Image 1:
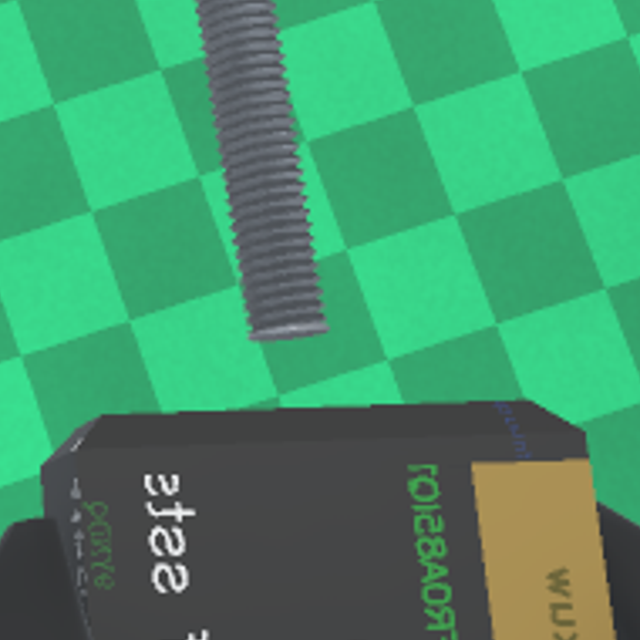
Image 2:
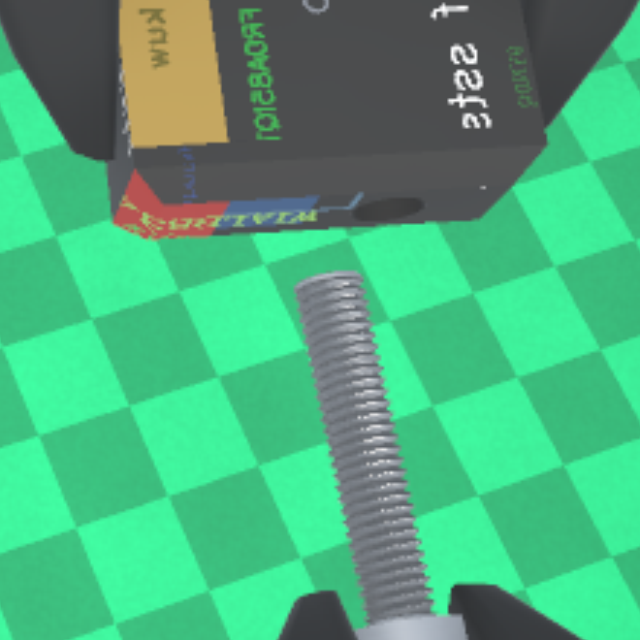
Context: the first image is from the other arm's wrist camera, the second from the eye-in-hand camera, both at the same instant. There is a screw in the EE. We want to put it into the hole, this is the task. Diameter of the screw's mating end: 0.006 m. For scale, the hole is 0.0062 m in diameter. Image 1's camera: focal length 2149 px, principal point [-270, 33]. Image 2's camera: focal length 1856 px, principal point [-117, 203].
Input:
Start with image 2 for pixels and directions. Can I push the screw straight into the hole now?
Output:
No. Swing the screw's back end 3° left, pivoting on its tip. Shift the screw 5.9 mm right. Then push it straight in.
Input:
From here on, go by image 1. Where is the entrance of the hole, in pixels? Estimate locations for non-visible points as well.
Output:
[220, 416]
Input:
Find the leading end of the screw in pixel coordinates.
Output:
[288, 336]
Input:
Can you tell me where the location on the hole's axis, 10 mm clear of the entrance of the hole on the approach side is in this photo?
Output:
[207, 275]
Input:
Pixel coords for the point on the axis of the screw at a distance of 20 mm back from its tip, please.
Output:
[245, 65]
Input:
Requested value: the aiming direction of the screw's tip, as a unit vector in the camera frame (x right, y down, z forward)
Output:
[0.09, 0.96, -0.26]
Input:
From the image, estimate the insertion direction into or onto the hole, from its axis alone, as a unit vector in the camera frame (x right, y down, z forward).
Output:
[0.04, 0.96, -0.27]
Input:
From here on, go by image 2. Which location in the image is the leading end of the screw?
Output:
[327, 281]
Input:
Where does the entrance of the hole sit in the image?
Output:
[388, 209]
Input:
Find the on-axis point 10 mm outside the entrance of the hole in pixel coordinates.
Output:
[406, 322]
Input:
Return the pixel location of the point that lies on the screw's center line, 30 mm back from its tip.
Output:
[405, 637]
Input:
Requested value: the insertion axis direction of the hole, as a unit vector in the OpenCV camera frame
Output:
[-0.07, -0.94, 0.33]
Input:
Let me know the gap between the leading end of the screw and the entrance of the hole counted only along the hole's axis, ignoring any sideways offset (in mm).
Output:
5.6 mm
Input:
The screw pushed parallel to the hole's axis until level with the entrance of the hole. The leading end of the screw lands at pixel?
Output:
[317, 218]
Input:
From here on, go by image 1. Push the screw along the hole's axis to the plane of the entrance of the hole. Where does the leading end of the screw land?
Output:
[297, 415]
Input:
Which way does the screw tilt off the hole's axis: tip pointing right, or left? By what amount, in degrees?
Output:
Right, 3°
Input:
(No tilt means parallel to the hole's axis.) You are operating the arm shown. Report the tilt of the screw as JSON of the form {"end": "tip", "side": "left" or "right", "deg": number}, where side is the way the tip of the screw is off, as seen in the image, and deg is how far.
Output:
{"end": "tip", "side": "right", "deg": 3}
